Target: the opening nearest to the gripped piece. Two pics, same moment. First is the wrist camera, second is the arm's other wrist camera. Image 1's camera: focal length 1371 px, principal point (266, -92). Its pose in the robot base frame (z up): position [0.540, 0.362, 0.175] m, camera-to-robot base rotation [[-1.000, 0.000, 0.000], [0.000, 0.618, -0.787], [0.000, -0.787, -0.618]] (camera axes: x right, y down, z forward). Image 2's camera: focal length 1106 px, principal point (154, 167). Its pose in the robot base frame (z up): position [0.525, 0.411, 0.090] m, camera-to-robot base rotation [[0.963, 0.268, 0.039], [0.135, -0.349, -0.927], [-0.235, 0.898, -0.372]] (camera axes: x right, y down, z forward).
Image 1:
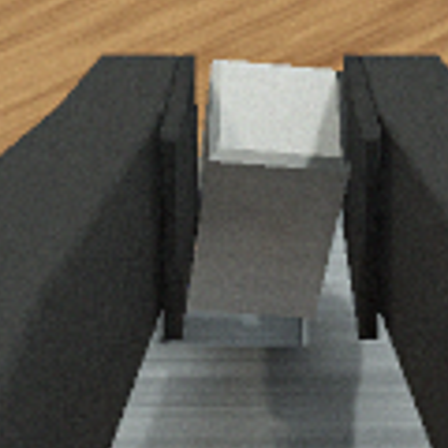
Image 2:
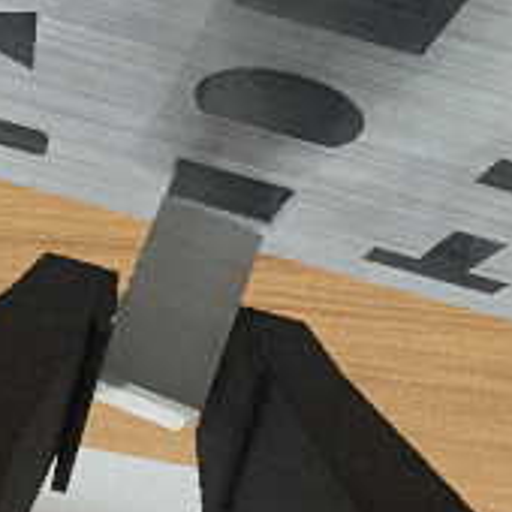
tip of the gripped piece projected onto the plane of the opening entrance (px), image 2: (216, 185)
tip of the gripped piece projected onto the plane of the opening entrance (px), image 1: (250, 300)
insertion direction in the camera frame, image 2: [0.23, -0.90, 0.37]
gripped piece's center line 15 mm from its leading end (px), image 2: (171, 318)
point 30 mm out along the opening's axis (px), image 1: (228, 120)

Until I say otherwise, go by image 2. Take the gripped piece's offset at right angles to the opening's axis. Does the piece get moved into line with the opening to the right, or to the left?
right
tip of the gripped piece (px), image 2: (206, 226)
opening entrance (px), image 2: (227, 195)
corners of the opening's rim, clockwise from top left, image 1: (168, 227), (299, 227), (302, 340), (160, 340)
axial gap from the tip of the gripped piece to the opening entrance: 6.8 mm

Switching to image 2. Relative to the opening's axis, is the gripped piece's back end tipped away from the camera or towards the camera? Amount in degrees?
1 degree towards
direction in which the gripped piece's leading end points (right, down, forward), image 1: [-0.12, 0.78, 0.61]

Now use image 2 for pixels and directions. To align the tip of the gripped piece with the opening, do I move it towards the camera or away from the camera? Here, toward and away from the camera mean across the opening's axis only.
away

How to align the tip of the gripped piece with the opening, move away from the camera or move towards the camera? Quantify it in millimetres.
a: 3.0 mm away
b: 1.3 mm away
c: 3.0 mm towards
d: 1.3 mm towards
a
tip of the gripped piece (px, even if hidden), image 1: (250, 266)
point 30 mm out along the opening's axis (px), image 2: (183, 385)
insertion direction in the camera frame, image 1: [0.00, 0.79, 0.62]

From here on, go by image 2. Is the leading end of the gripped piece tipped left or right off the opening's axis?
right
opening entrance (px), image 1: (232, 281)
